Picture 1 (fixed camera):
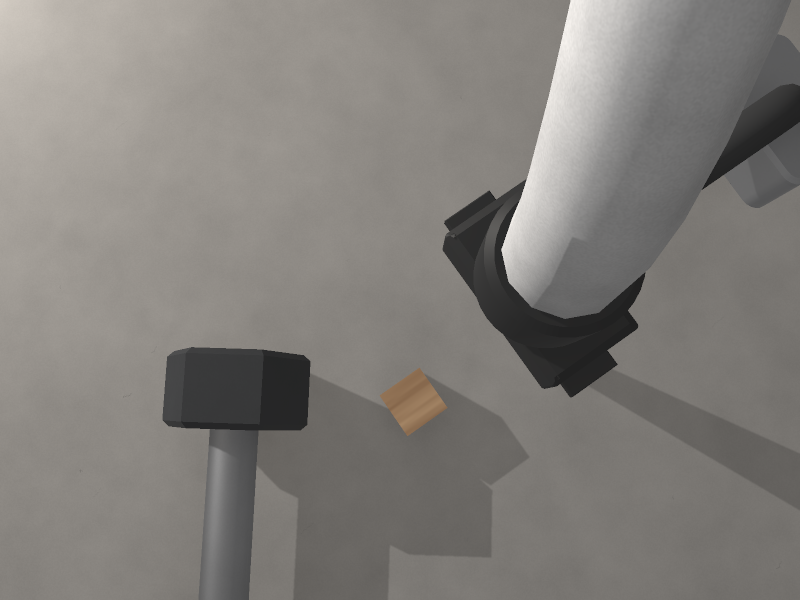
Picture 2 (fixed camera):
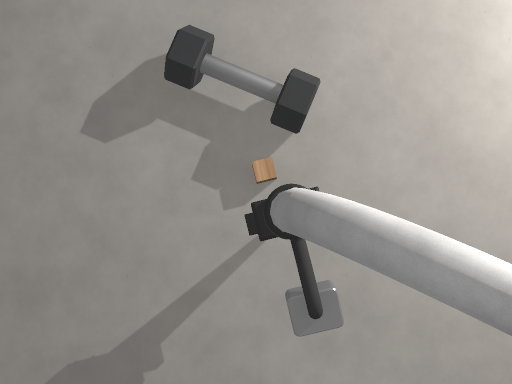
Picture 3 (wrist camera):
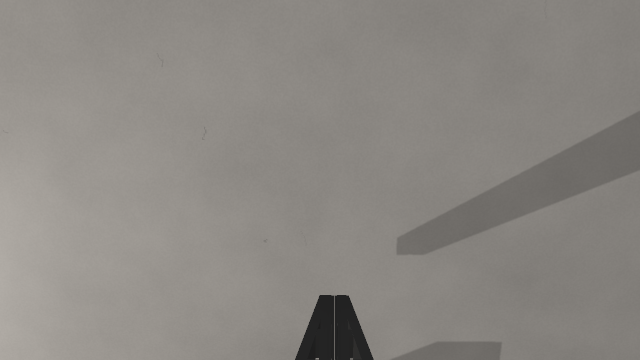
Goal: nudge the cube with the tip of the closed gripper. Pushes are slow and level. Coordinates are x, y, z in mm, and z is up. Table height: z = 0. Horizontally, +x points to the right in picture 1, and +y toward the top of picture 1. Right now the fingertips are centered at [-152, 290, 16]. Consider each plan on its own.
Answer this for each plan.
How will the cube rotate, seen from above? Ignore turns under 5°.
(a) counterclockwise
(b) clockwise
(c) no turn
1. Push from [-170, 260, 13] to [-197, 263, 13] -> a
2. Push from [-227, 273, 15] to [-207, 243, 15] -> a
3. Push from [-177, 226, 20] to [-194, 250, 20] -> a
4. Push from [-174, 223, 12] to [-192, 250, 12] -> a
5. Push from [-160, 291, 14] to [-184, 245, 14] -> b
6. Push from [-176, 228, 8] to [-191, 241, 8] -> c
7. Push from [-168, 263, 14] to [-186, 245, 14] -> b
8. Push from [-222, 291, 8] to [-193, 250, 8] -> b
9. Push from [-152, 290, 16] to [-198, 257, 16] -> a
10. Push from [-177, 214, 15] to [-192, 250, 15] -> a
